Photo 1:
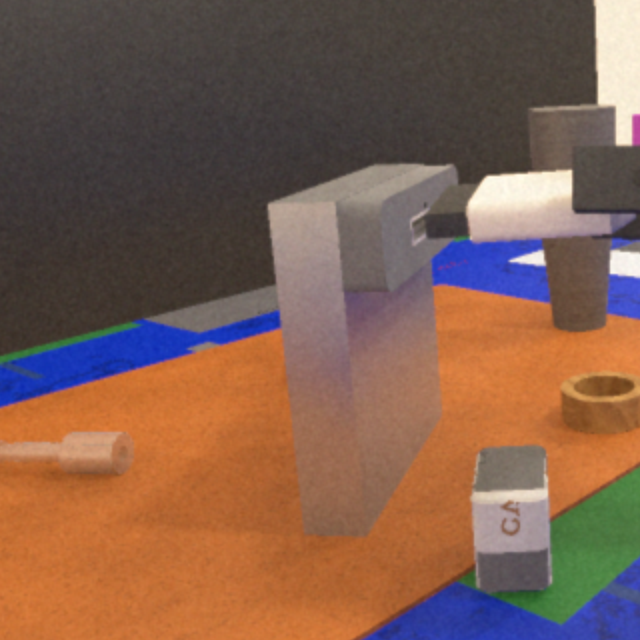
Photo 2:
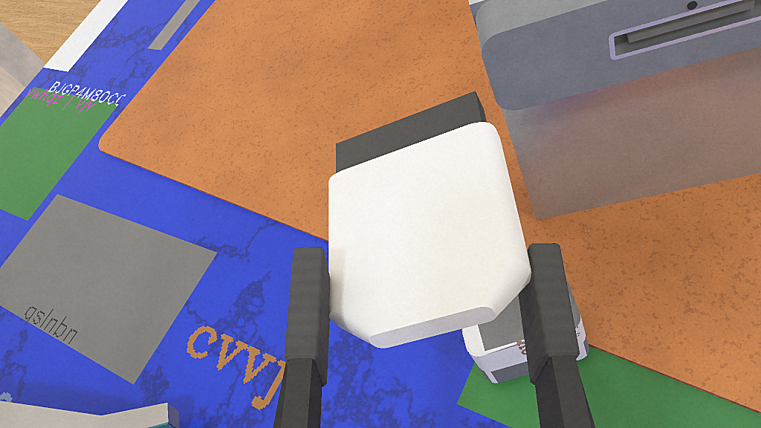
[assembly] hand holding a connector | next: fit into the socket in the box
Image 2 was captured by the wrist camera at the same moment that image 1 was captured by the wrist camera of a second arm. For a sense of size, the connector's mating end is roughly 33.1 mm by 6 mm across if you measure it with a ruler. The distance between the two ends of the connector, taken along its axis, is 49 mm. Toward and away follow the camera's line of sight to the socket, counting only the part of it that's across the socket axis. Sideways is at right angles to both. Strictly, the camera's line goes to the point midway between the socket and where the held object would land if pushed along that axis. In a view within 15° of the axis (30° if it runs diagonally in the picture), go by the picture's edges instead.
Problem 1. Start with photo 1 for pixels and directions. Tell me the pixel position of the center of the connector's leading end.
x=437, y=210
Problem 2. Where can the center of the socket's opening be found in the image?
x=426, y=222
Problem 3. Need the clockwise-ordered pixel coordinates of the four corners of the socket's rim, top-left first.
x=411, y=222, x=438, y=205, x=439, y=223, x=413, y=242
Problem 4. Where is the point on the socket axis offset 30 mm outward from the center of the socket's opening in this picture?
x=516, y=220
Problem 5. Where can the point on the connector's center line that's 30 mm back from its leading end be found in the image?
x=556, y=202
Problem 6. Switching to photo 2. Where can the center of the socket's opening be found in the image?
x=691, y=25
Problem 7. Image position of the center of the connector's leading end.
x=408, y=126
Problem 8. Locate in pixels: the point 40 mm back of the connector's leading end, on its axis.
x=425, y=281
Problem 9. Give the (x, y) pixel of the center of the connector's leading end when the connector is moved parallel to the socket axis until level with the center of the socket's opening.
x=404, y=61
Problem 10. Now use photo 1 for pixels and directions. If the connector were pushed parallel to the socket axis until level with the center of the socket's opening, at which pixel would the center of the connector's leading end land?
x=358, y=212
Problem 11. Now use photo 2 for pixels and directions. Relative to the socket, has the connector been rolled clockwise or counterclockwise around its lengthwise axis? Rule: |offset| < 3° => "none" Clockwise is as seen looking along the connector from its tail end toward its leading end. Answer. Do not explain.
Counterclockwise
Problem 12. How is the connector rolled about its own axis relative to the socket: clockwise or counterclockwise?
Counterclockwise
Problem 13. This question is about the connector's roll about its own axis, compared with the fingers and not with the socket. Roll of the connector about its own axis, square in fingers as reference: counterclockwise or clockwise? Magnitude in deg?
Counterclockwise, 24°
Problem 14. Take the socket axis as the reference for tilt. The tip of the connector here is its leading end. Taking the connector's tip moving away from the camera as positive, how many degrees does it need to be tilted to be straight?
-2°
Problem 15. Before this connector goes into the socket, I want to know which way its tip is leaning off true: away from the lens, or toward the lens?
Away from the lens
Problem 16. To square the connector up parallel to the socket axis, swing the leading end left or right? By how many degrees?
Right, 3°
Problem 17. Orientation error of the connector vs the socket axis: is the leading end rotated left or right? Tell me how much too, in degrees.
Left, 3°
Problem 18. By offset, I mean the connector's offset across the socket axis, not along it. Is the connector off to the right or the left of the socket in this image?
The left
